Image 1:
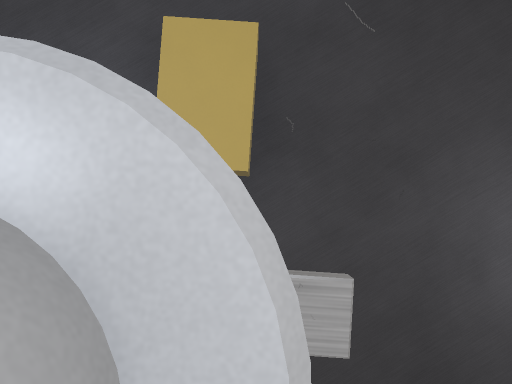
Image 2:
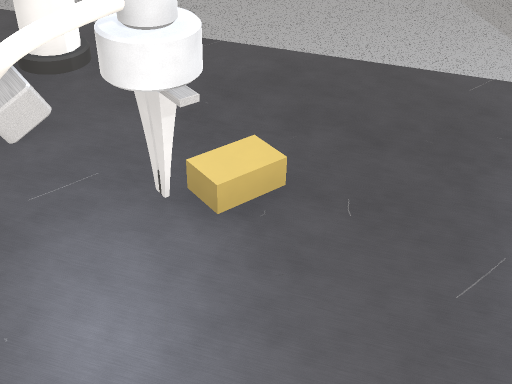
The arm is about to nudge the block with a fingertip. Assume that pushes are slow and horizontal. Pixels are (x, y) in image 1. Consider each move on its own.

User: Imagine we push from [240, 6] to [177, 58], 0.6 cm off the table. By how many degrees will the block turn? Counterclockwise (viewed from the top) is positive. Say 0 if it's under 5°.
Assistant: 16

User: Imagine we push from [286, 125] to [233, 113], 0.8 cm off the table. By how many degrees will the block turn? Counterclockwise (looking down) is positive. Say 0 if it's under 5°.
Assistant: 0

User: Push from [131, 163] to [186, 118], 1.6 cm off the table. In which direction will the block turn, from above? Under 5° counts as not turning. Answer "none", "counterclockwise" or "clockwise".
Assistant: counterclockwise

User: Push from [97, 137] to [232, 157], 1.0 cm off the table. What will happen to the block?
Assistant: It slides, and turns counterclockwise by about 45° (seen from above).
